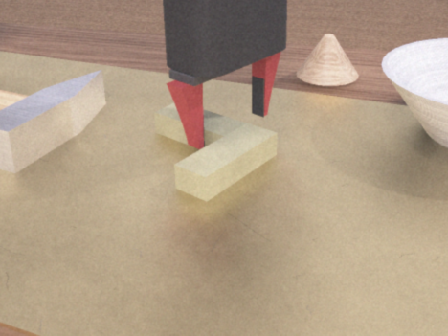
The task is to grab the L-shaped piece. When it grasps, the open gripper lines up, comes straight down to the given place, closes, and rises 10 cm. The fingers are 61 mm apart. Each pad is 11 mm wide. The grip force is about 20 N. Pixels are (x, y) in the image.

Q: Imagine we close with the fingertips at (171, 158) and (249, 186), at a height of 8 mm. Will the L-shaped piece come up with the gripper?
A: Yes.
